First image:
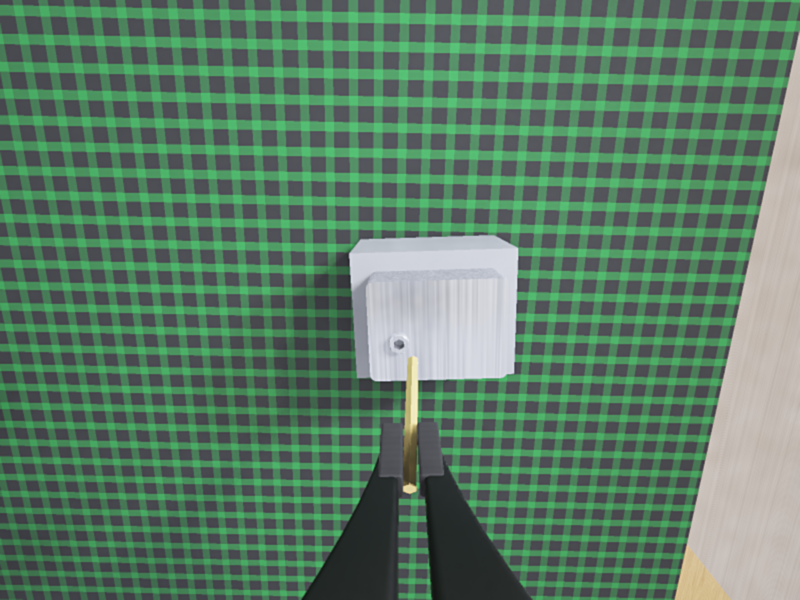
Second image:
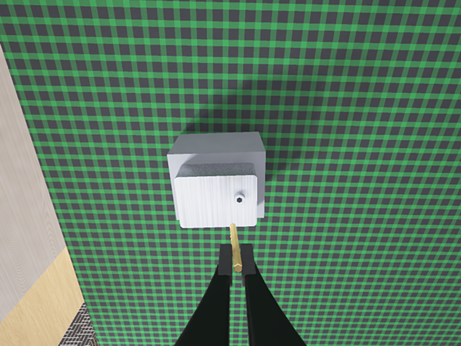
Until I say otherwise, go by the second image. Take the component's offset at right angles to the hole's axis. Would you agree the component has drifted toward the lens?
No
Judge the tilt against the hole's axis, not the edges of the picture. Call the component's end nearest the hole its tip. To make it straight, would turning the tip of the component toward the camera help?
Yes
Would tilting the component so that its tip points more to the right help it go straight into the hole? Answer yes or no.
yes
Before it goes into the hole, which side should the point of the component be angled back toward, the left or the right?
It should be angled back toward the right.
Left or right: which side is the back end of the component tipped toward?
Right
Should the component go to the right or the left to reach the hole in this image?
The right
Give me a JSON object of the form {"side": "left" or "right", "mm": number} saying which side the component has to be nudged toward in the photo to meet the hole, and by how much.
{"side": "right", "mm": 6}
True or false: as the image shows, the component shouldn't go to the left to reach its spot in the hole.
True
